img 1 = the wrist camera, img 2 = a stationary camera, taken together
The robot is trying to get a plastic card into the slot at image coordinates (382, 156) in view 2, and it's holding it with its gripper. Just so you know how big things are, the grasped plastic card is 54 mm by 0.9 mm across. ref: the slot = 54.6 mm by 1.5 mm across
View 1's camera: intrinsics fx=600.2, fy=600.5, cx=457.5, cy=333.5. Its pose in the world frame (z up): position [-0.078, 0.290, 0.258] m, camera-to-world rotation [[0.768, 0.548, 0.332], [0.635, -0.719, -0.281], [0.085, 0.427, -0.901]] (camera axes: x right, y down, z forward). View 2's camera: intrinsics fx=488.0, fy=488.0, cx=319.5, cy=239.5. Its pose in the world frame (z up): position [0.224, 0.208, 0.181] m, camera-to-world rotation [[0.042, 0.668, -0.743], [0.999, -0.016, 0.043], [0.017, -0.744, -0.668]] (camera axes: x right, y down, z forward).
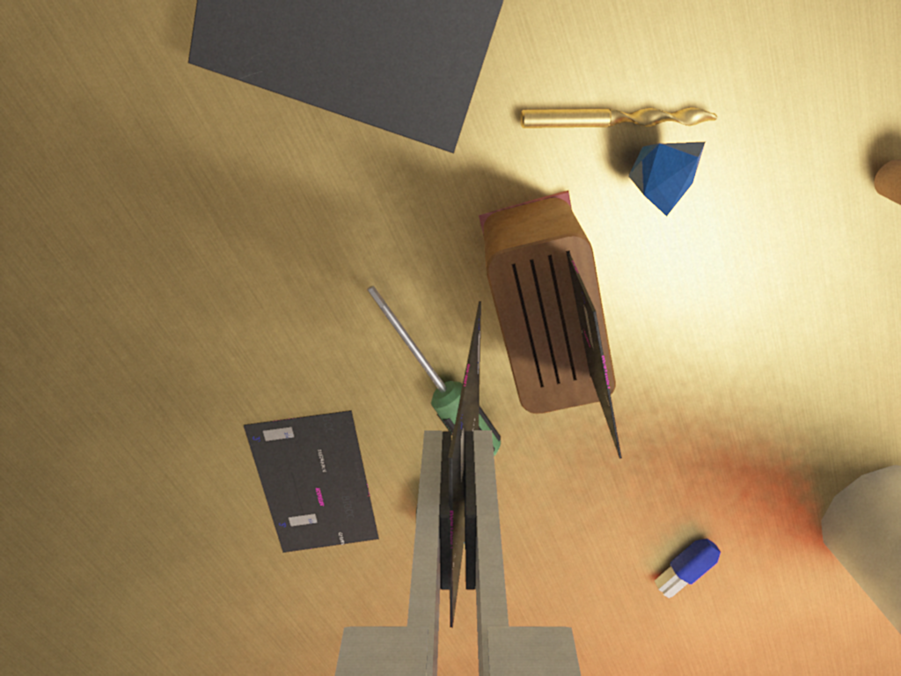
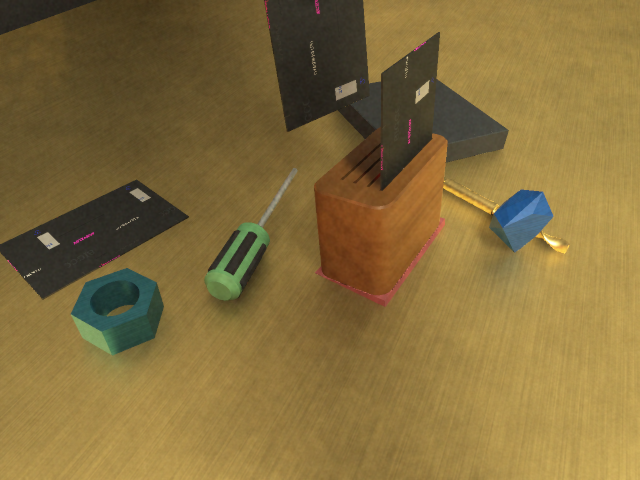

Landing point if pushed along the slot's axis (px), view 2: (332, 146)
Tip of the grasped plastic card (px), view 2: (330, 112)

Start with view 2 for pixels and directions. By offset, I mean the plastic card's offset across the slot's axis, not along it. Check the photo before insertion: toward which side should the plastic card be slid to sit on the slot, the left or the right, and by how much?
The right, 24.6 mm

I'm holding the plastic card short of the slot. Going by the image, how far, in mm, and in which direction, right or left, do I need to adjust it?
24.6 mm, right
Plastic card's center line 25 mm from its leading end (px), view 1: (472, 407)

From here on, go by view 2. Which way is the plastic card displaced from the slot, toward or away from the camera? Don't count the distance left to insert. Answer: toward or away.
away

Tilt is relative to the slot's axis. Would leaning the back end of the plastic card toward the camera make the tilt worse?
No
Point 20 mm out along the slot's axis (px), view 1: (552, 349)

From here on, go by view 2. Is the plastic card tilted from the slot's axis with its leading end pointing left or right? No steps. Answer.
Right
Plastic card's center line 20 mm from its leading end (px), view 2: (325, 71)

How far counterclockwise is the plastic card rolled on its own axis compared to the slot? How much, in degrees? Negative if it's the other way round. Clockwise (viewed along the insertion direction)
-15
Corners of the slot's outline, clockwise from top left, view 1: (529, 261), (533, 260), (560, 381), (556, 382)
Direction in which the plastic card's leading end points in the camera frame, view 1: [0.11, -0.44, 0.89]
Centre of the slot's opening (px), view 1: (545, 324)
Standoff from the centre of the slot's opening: 18.3 mm
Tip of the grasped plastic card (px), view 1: (478, 369)
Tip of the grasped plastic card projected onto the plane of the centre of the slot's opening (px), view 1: (478, 345)

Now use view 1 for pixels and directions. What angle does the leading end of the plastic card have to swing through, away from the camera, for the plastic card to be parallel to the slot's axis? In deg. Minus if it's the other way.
-1

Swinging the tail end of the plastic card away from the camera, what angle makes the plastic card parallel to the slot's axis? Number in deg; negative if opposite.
1

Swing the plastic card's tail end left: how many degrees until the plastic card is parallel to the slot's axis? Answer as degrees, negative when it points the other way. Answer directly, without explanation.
-5
